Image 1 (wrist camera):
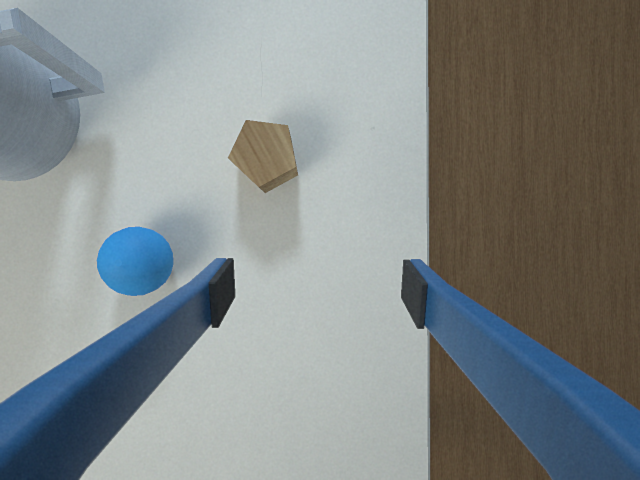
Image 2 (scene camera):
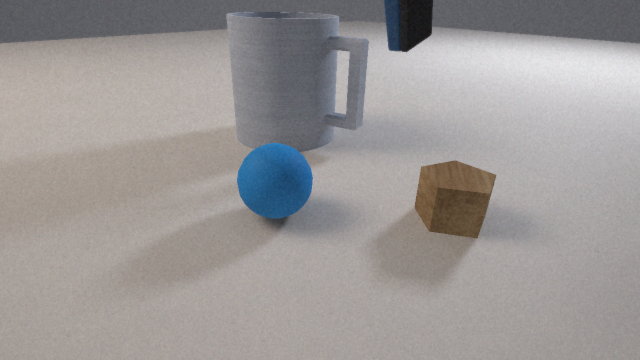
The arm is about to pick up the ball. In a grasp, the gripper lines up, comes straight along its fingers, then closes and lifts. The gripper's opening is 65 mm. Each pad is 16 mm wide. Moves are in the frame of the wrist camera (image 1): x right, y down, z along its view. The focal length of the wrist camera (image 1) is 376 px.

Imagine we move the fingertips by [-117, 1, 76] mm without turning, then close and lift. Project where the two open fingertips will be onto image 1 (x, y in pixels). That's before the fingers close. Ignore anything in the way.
[65, 265] and [176, 266]

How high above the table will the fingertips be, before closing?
23 mm

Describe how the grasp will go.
It's held firmly, and lifts cleanly.

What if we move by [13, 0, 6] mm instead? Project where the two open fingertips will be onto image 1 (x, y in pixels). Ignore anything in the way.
[270, 276] and [431, 277]

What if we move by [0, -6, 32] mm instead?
[250, 259] and [387, 260]

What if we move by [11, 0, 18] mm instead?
[269, 273] and [418, 274]

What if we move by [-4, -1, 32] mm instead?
[240, 267] and [377, 268]

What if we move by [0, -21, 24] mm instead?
[247, 225] and [390, 226]

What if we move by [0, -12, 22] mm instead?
[245, 245] and [391, 245]

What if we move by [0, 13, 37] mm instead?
[252, 297] and [385, 298]

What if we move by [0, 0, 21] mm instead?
[245, 272] and [391, 273]
